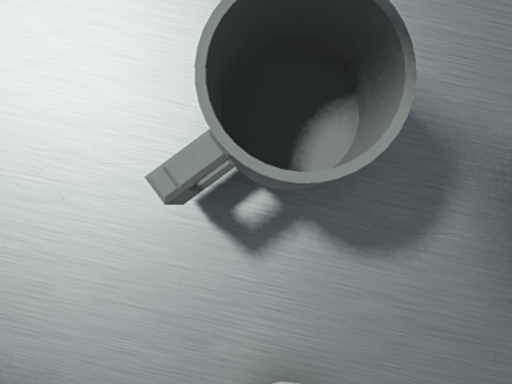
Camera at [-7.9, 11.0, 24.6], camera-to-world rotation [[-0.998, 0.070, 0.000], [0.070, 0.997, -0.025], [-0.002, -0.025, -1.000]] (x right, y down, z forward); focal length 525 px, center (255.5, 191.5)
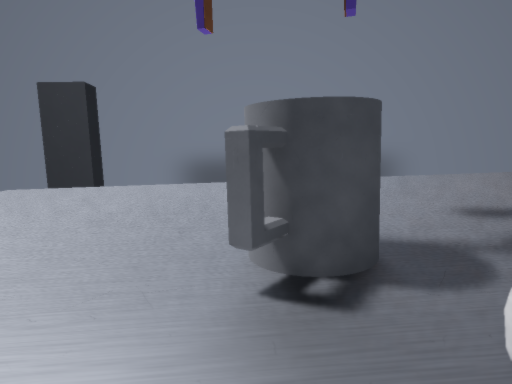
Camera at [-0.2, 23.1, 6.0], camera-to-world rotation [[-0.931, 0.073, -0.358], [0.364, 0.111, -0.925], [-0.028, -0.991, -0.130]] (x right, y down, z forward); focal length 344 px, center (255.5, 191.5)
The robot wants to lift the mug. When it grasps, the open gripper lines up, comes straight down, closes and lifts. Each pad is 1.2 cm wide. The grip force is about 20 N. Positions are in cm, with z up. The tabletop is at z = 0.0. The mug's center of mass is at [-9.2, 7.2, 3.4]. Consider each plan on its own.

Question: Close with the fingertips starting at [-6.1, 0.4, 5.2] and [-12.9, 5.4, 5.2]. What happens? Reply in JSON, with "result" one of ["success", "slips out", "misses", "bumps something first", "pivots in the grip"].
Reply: {"result": "bumps something first"}

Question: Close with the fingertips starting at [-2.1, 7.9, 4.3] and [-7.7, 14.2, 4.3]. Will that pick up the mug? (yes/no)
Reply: yes

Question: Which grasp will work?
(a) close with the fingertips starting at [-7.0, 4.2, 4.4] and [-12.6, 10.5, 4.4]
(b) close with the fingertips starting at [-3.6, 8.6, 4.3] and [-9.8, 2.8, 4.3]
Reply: (a)

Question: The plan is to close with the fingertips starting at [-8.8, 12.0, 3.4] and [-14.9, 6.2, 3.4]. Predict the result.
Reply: It slips out as the fingers close.

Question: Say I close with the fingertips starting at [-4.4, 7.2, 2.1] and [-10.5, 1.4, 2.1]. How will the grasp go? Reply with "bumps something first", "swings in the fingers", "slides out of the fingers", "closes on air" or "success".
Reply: slides out of the fingers

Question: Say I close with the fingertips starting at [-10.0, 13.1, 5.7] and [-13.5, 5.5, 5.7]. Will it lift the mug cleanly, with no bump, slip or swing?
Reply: No.

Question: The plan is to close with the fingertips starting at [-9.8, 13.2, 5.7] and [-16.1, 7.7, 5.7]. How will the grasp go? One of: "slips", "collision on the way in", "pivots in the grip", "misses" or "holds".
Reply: misses

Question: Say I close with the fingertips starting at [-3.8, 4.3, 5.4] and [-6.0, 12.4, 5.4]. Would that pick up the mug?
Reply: Yes
